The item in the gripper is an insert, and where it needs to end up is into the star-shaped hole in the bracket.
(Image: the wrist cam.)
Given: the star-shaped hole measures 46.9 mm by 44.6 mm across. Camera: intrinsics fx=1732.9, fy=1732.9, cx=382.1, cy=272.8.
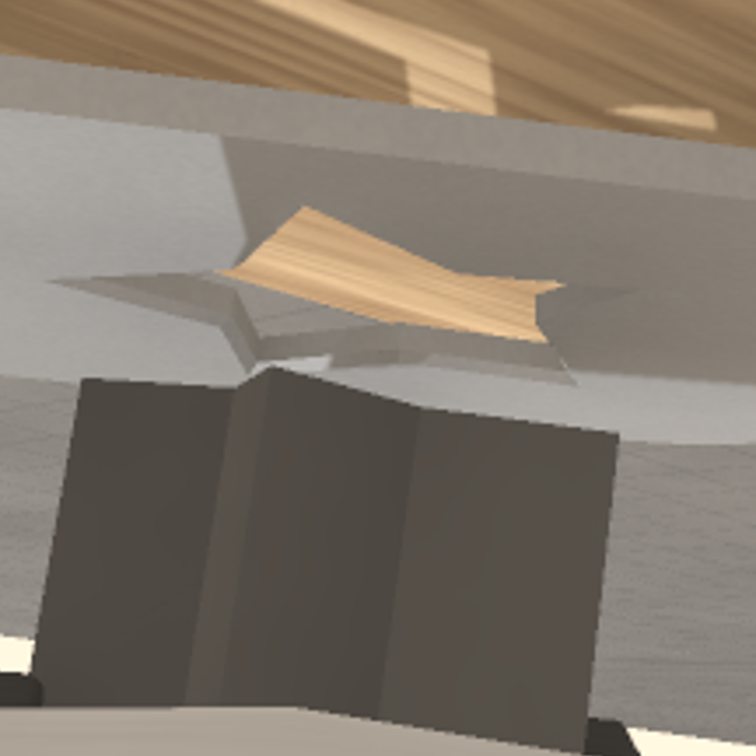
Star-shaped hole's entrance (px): (371, 316)
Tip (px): (363, 418)
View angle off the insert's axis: 82.9 deg
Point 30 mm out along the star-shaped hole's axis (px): (341, 694)
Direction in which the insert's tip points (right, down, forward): [0.14, -0.97, 0.21]
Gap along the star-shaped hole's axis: 0.85 cm
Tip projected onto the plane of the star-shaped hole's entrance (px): (371, 316)
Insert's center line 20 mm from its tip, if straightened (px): (343, 674)

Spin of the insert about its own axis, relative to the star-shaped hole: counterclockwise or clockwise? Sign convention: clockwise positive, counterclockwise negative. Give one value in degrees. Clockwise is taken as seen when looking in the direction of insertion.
-5.2

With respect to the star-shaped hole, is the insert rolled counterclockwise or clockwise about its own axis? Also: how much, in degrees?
Counterclockwise, 5.2 deg

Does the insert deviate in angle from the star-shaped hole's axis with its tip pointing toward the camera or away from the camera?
Toward

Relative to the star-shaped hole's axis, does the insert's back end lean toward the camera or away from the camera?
Away
